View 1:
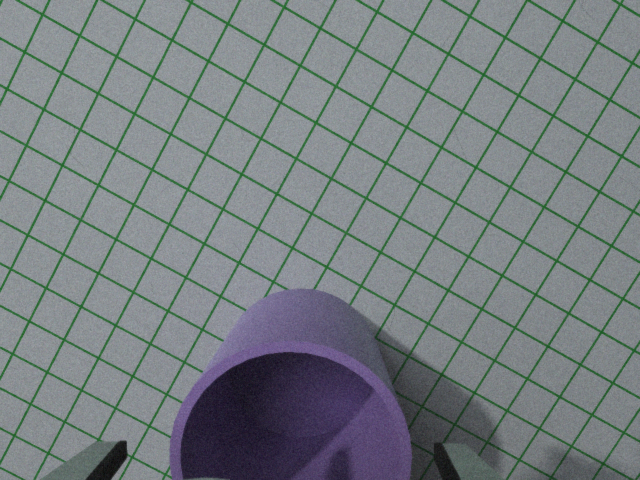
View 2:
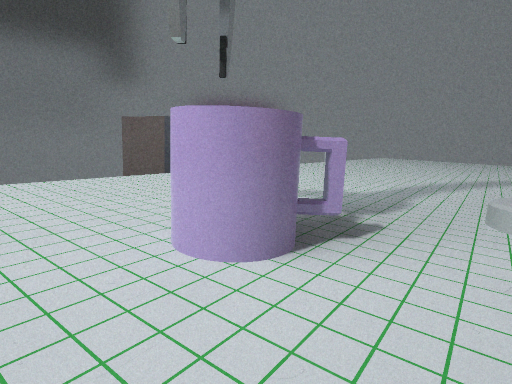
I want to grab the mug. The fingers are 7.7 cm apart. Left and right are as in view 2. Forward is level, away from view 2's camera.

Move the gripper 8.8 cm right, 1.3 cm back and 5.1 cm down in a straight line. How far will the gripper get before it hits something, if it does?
All the way
